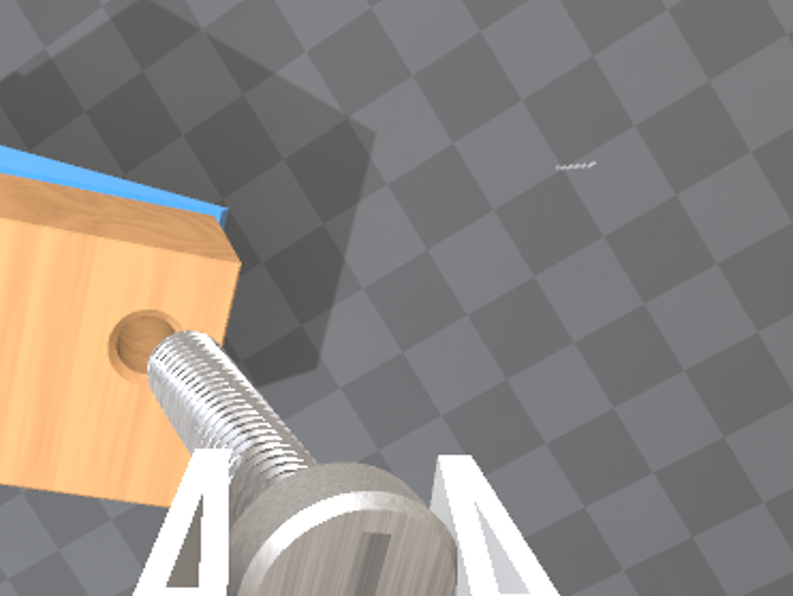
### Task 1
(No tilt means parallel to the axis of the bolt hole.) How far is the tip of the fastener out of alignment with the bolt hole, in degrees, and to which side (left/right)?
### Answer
7 degrees, left

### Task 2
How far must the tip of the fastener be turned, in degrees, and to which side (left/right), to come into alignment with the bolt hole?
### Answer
7 degrees, right

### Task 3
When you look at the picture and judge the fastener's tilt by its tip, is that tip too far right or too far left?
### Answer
The tip is too far left.

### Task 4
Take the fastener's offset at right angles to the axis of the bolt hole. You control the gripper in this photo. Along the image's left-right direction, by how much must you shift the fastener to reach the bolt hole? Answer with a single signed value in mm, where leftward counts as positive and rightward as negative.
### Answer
+5 mm

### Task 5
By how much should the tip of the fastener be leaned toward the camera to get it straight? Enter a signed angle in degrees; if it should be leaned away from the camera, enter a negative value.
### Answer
-2°

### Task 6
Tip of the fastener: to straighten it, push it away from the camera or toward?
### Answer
Away

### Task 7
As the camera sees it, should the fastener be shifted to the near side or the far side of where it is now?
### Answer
the far side

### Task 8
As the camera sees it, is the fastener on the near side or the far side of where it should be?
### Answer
the near side

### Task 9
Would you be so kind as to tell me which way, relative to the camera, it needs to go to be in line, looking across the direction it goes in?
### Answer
Away from the camera
